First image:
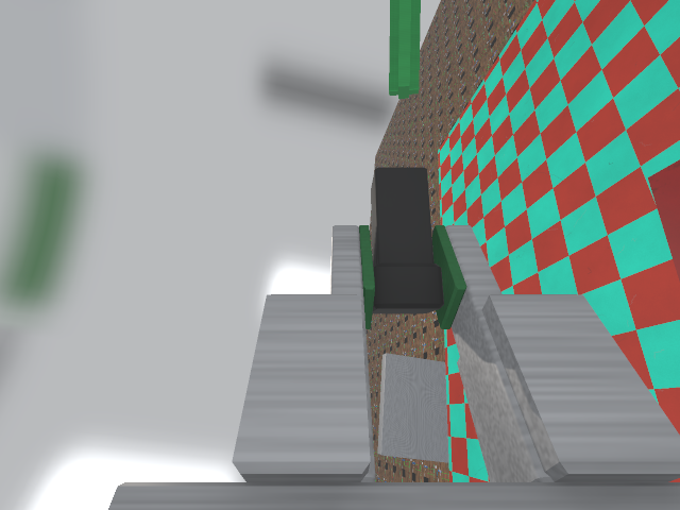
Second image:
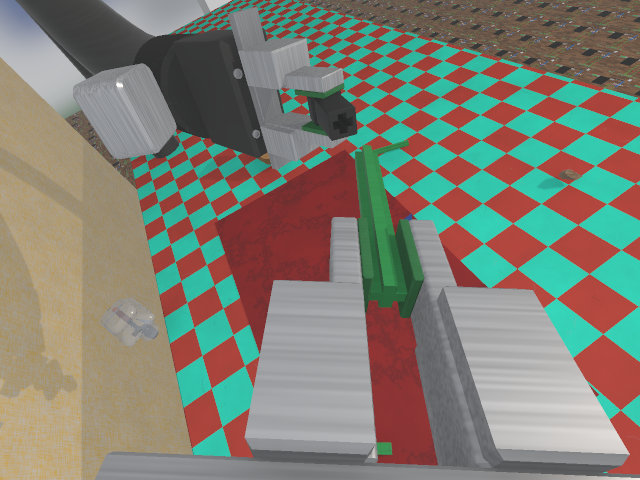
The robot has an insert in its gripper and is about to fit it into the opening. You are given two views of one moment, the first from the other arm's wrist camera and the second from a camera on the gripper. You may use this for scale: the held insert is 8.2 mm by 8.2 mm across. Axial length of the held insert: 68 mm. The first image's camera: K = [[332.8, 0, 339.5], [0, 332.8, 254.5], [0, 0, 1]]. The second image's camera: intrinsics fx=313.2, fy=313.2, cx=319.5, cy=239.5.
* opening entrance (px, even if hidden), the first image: (397, 179)
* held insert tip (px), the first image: (403, 92)
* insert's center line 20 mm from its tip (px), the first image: (404, 19)
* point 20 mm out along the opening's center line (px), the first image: (393, 113)
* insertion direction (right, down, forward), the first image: [0.00, 0.97, -0.25]
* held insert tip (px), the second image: (365, 155)
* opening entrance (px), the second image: (343, 124)
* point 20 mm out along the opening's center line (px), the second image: (359, 141)
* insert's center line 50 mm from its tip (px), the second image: (379, 243)
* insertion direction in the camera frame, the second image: [-0.26, -0.61, 0.75]
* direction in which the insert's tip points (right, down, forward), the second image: [0.03, -0.67, 0.74]
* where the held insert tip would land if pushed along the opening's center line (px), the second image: (343, 130)
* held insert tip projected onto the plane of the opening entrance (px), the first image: (408, 178)

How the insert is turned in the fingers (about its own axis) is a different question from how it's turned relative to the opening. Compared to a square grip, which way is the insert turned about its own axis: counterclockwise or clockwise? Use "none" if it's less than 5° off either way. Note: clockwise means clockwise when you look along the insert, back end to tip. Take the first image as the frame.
none

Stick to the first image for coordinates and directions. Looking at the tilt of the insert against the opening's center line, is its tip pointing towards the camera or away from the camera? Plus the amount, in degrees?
away, 17°

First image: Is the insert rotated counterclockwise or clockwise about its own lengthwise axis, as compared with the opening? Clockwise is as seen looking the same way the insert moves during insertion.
clockwise

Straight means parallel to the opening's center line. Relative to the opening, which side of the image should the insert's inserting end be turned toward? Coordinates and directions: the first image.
Right

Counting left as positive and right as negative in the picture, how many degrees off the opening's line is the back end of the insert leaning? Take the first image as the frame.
-4°

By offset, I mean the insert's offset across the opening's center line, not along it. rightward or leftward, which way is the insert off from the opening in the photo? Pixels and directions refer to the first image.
rightward

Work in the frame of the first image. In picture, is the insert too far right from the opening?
Yes

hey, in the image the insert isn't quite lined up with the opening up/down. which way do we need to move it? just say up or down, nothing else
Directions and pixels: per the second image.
up
